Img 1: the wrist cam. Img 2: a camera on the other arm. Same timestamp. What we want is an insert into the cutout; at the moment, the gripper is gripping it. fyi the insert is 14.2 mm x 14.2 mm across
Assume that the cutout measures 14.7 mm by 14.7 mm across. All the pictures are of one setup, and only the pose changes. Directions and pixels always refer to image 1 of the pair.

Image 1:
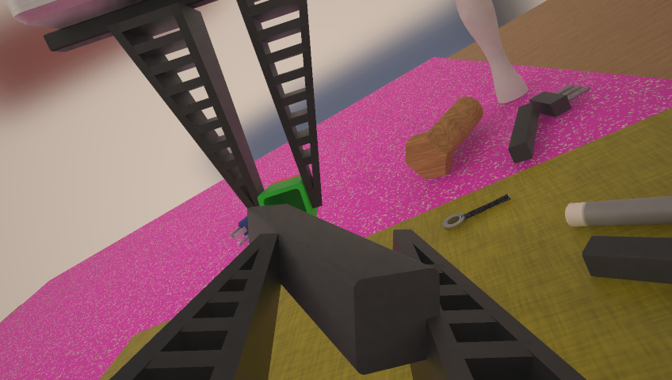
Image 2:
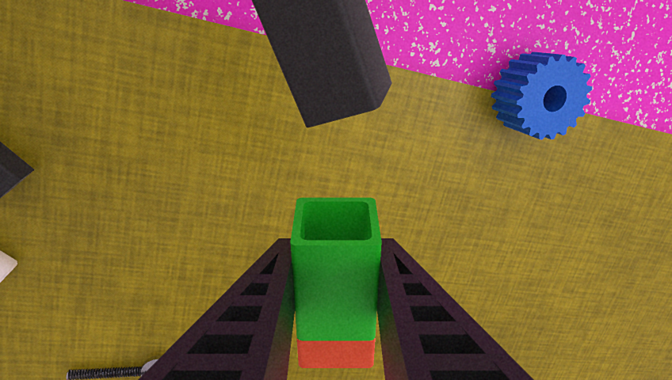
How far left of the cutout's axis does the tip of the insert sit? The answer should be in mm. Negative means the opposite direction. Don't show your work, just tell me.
+2.7

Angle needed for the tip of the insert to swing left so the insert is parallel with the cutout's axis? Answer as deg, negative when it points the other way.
-21

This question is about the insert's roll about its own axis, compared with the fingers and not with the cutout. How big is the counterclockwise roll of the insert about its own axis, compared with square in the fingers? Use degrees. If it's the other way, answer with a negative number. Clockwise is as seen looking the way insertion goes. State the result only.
0
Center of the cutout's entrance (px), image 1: (286, 211)
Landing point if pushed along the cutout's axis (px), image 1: (279, 211)

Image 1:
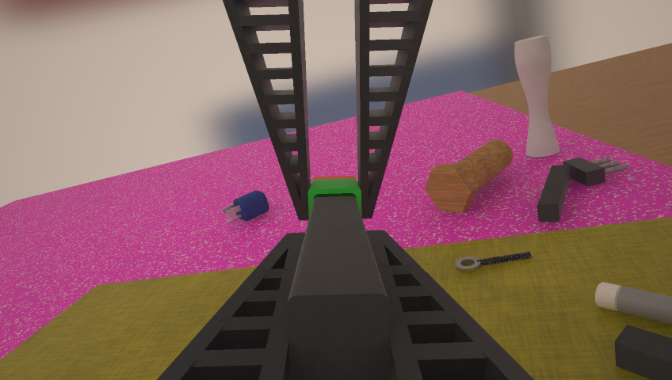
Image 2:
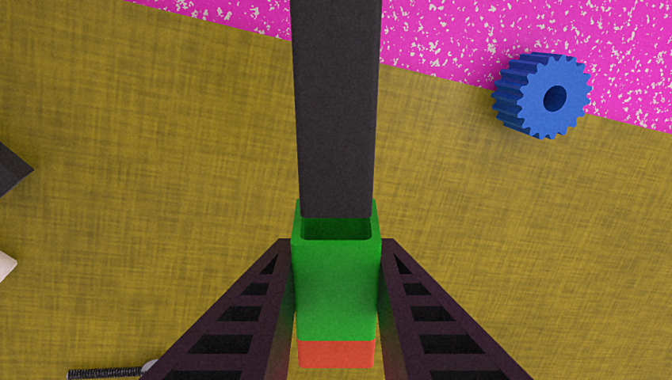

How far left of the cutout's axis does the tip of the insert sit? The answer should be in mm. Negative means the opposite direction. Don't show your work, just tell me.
0.0

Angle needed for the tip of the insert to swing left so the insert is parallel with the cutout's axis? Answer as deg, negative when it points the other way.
0

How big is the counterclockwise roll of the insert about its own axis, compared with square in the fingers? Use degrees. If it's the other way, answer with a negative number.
0
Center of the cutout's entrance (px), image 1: (335, 214)
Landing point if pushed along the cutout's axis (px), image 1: (335, 214)

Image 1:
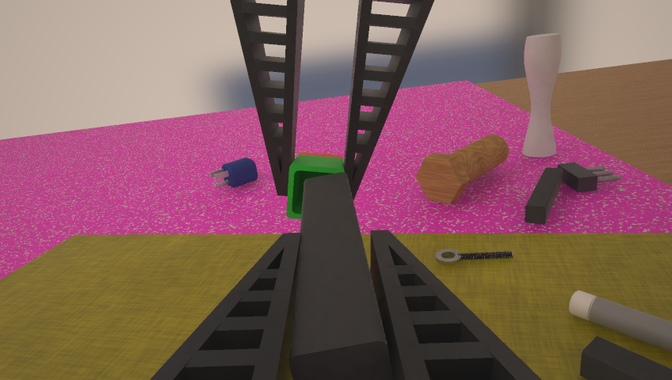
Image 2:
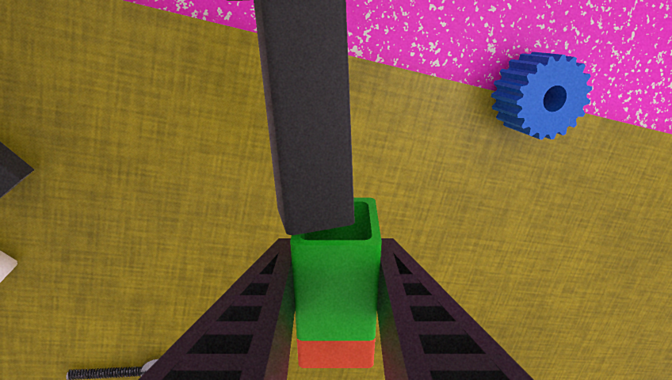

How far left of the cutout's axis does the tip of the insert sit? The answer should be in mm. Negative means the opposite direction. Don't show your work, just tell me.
-4.5

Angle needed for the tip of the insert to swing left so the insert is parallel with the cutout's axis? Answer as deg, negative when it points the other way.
-2

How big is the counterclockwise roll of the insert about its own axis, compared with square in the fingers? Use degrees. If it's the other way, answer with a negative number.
+9
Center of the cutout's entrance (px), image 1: (315, 193)
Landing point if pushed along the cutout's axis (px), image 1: (328, 194)
